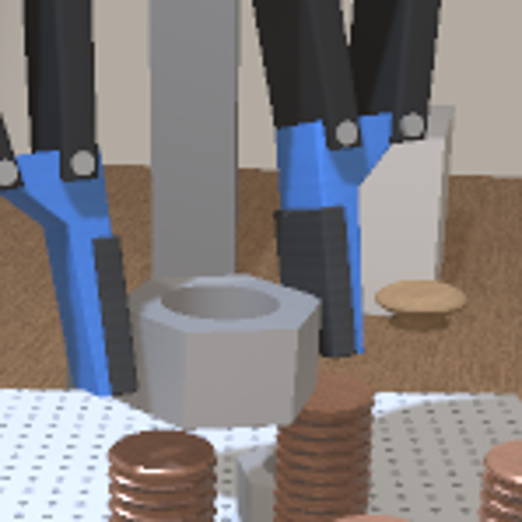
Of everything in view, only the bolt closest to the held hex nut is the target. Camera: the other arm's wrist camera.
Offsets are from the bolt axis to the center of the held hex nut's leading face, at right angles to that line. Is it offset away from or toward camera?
Away
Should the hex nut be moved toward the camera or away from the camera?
toward the camera
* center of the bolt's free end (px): (161, 448)
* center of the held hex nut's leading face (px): (215, 394)
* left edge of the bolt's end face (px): (111, 449)
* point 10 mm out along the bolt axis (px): (161, 405)
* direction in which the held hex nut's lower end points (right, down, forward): [-0.02, 0.91, 0.41]
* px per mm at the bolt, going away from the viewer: 1.9
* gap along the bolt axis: 0.0109 m
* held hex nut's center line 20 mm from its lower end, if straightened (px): (215, 303)
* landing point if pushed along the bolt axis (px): (215, 441)
